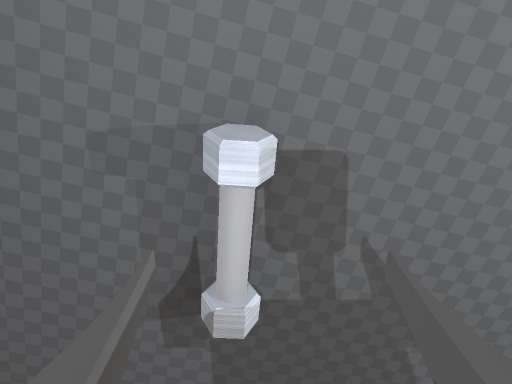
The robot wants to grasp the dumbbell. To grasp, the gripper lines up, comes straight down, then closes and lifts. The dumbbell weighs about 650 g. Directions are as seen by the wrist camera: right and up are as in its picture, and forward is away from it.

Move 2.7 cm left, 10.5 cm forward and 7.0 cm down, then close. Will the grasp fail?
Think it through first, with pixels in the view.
Open fingertips: [158, 327] and [298, 327]
Their height above the table: 4.3 cm
Way in: clear.
Between the pads: nothing. They close 0.2 cm short of it.
Answer: Yes

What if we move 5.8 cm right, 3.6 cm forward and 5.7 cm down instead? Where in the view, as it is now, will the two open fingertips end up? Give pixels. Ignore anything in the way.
[278, 350] and [466, 350]
